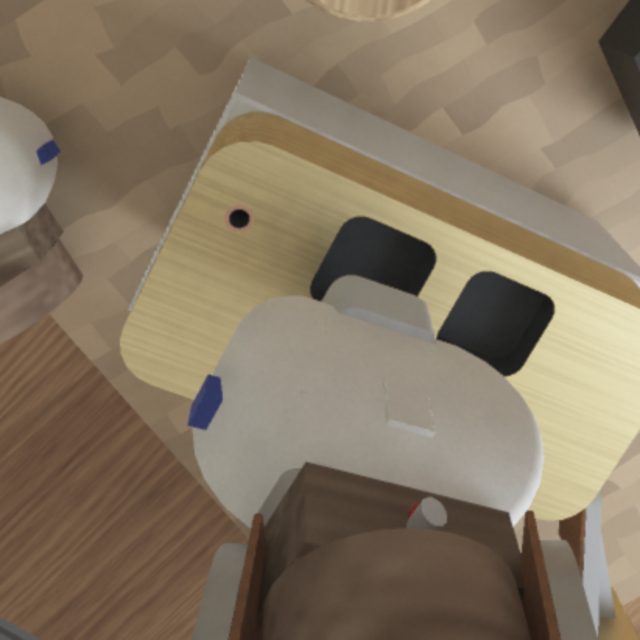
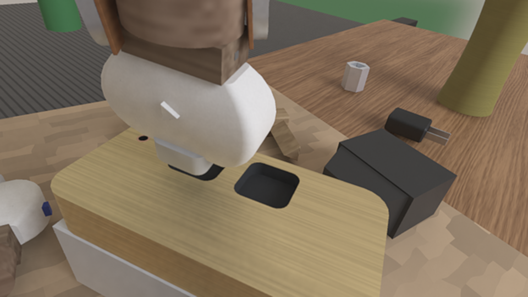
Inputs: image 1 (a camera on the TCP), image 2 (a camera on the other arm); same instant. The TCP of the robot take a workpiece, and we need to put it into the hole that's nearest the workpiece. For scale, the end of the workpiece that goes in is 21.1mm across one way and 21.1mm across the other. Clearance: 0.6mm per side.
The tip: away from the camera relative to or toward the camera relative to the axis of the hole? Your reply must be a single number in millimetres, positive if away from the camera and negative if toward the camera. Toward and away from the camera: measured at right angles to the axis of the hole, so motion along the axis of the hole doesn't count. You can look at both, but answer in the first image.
+5.4
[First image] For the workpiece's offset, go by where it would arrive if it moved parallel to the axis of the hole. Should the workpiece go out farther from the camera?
No
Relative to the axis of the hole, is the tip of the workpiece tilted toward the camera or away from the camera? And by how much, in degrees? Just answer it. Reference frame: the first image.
9° toward
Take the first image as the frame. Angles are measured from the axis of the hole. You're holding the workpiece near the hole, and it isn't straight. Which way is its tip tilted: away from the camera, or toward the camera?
toward
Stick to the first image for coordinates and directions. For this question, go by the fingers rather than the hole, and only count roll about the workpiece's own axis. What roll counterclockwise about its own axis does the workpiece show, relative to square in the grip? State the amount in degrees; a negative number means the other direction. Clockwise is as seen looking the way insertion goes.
-28
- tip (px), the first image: (363, 323)
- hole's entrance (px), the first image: (373, 274)
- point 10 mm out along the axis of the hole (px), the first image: (378, 300)
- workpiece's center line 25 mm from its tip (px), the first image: (375, 433)
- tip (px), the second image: (192, 151)
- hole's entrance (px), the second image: (201, 159)
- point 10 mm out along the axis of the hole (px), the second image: (201, 139)
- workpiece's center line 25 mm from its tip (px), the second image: (189, 98)
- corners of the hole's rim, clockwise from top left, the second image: (162, 165), (194, 139), (237, 153), (210, 183)
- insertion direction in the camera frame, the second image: [-0.10, 0.81, 0.58]
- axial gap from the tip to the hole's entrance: 8.6 mm
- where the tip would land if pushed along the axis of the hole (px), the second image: (193, 168)
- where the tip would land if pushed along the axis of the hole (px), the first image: (360, 299)
